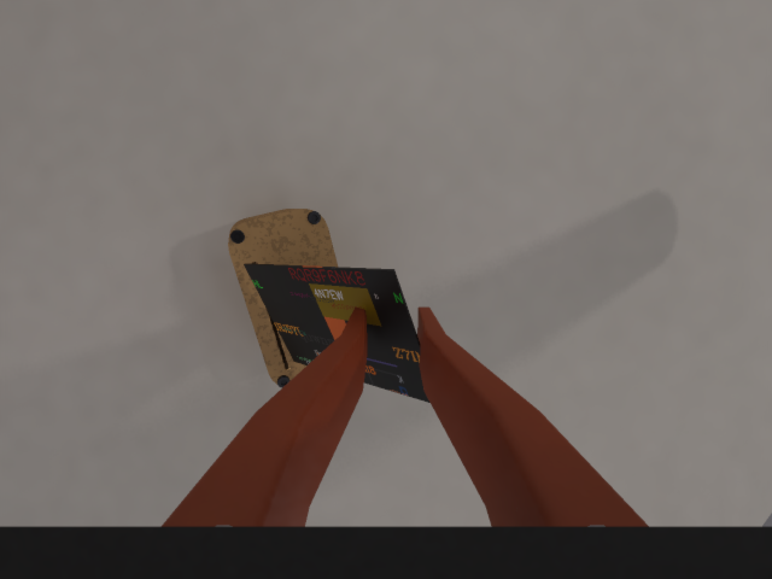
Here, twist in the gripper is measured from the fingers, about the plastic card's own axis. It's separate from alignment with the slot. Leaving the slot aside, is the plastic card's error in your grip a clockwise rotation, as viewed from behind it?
No
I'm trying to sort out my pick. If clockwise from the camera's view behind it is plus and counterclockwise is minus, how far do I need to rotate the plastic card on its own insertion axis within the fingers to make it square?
27°
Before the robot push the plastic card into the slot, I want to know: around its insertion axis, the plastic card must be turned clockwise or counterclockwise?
Clockwise
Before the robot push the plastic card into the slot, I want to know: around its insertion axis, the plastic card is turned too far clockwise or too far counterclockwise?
Too far counterclockwise
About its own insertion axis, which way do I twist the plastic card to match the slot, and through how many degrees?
Clockwise, through 11 degrees.
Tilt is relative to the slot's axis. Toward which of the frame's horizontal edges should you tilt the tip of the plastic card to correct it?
Toward the top edge
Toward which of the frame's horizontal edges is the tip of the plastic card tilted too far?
Toward the bottom edge
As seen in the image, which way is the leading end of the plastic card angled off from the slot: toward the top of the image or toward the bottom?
bottom
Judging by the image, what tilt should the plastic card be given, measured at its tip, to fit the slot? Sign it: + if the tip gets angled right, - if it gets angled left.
28°
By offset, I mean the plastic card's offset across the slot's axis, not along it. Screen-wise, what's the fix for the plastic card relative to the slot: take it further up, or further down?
Take it further down on the screen.
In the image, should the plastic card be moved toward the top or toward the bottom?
Bottom
